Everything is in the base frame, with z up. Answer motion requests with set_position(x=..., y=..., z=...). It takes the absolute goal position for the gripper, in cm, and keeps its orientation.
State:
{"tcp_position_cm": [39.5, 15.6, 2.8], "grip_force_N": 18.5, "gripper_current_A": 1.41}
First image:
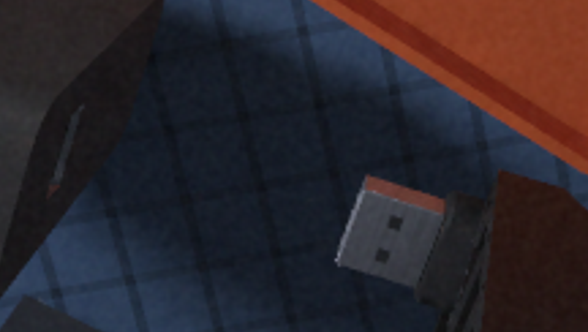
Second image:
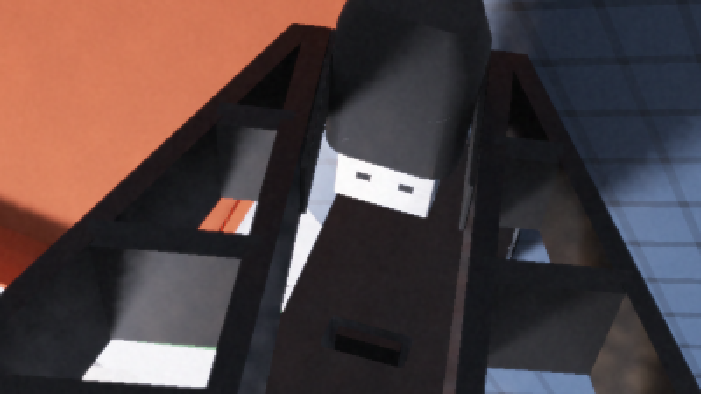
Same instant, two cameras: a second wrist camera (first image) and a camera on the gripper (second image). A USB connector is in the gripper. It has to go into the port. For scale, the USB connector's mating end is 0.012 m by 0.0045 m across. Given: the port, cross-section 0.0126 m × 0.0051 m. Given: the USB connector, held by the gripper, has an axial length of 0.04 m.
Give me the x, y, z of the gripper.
[39.5, 15.6, 2.8]
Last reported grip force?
18.5 N
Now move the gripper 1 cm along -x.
set_position(x=38.5, y=15.6, z=2.8)
